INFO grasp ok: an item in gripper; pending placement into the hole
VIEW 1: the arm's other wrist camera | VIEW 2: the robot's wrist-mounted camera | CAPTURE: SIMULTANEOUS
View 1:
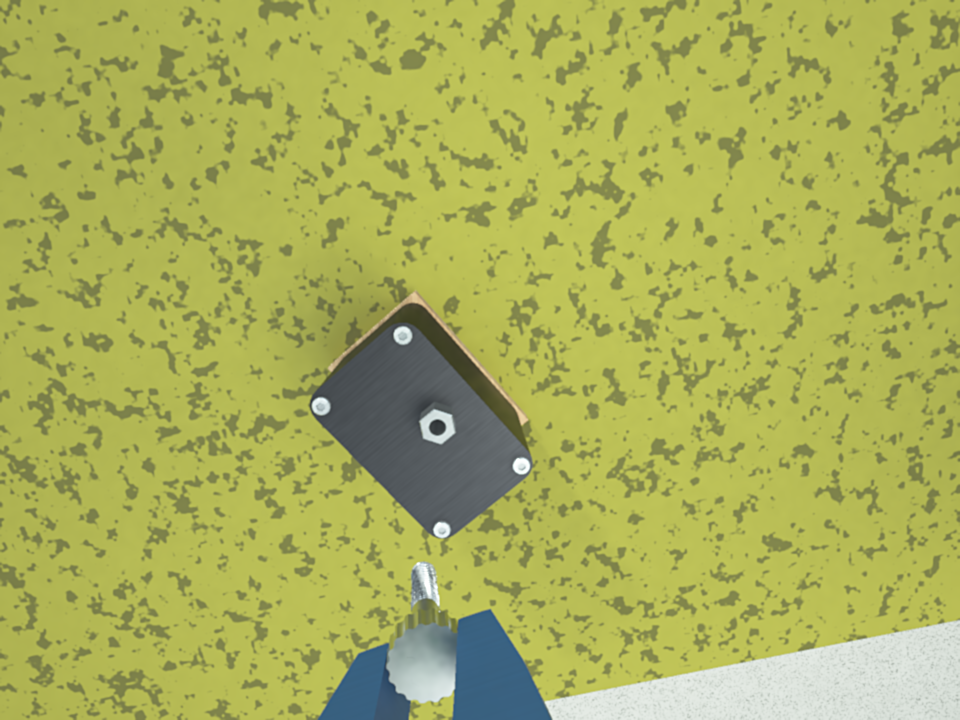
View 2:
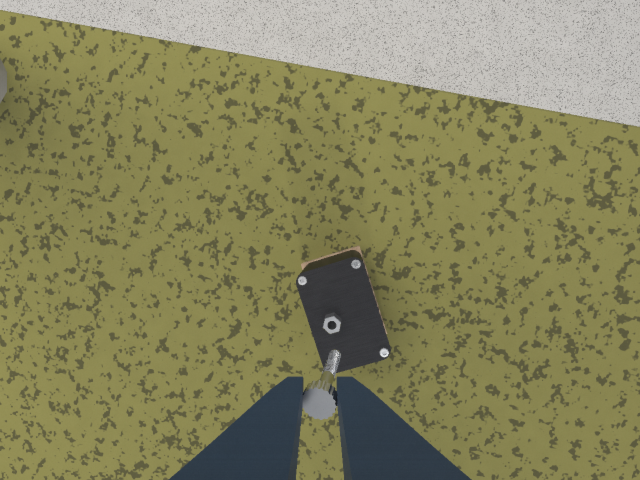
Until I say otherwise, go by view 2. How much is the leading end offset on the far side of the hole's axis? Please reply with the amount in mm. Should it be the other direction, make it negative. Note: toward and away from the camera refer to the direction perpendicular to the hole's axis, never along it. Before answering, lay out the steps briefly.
View 2: leading end at (335, 354), hole at (331, 325)
View 1: leading end at (423, 573), hole at (437, 427)
Let g be the gap along the axis, d the offset away from view 2's camera, and s the offset to the right in view 2
s ≈ 3.9 mm
In view 2 it looks 13.9 mm out along the axis: 0.3 g + 0.95 d - 0.02 s = 13.9
In view 1 it looks 34.8 mm out along the axis: 0.34 g - 0.87 d + 0.36 s = 34.8
Solving: g = 75.1 mm, d = -9.0 mm
Answer: -9.0

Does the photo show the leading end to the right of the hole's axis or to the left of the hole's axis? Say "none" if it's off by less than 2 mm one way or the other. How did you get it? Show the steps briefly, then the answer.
Leading end at (335, 354), hole at (331, 325)
Gap along the axis ≈ 74.8 mm
Pushed straight in, it lands at (338, 313)
Its miss has a component of 5.6 px right
Scale that way ≈ 1.43 px/mm
Offset = 5.6 / 1.43 = 3.9 mm
Answer: right

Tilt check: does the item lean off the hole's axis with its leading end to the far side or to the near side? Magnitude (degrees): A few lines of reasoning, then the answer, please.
Leading end at (335, 354)
30 mm back along its center line: (322, 391)
If it were straight, that would be at (332, 382)
The difference has a component of 10.7 px to the far side
At about 2.31 px/mm, that's 10.7 / 2.31 = 4.6 mm
Its tail end leans asin(4.6 / 30) = 9° that way, so its leading end points to the near side
Answer: near side, 9 deg

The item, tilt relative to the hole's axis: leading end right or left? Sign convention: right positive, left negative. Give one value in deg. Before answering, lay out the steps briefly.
Leading end at (335, 354)
30 mm back along its center line: (322, 391)
If it were straight, that would be at (332, 382)
The difference has a component of 9.2 px left
At about 2.41 px/mm, that's 9.2 / 2.41 = 3.8 mm
Its tail end leans asin(3.8 / 30) = 7° that way, so its leading end points right
Answer: 7

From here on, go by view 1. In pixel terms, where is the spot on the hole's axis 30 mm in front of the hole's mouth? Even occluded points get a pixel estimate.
(434, 460)

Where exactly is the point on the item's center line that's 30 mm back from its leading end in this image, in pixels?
(426, 638)

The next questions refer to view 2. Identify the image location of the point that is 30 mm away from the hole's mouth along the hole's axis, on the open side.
(329, 340)

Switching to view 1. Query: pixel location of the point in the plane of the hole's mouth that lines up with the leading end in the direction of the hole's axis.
(434, 452)

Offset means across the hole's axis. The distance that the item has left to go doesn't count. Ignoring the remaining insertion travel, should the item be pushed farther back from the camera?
No.

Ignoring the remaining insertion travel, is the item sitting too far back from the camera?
Yes.
